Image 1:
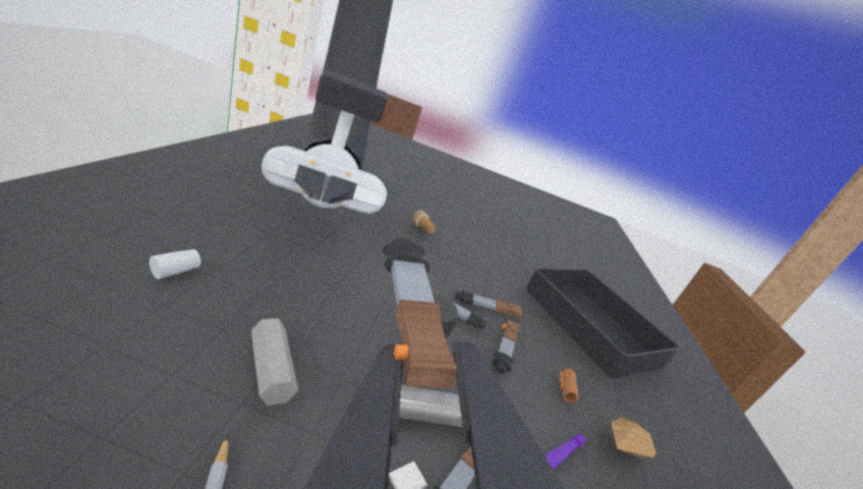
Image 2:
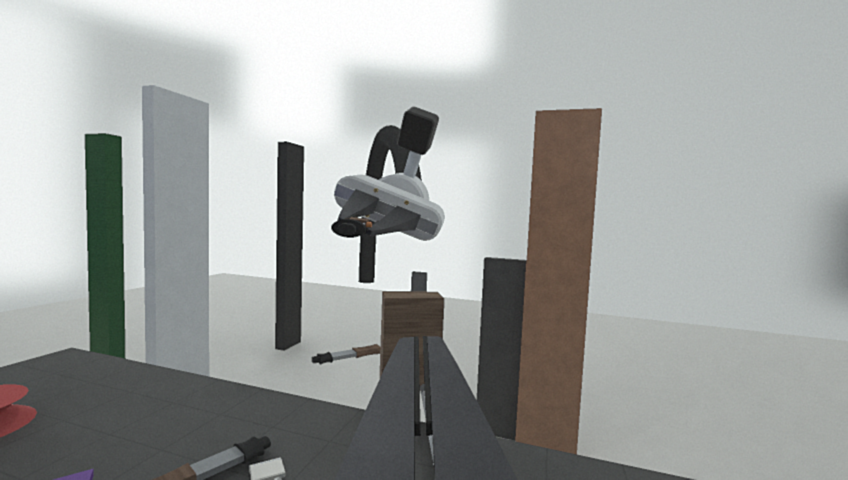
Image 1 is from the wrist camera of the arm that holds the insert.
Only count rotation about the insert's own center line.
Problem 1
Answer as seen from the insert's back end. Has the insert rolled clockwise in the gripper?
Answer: yes
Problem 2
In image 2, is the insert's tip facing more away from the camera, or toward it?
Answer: toward
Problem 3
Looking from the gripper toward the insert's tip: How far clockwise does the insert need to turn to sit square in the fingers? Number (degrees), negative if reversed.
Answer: -16
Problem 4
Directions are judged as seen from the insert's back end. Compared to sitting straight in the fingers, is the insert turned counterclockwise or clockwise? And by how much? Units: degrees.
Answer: clockwise, 16 degrees
